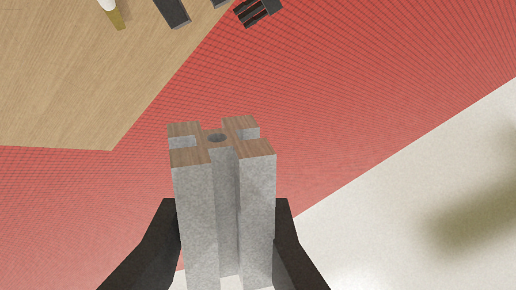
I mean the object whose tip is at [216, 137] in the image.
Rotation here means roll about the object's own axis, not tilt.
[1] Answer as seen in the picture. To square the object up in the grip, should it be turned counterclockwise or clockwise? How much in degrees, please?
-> 14° clockwise
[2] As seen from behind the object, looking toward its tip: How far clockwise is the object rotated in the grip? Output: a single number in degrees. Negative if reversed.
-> 14
